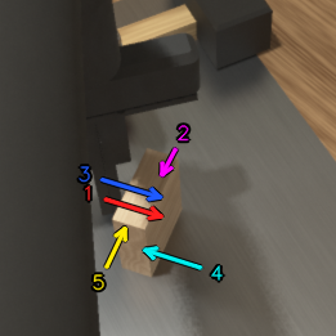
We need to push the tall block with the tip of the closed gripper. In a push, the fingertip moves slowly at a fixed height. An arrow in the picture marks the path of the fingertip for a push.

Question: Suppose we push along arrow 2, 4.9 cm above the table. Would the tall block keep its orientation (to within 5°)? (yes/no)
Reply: yes
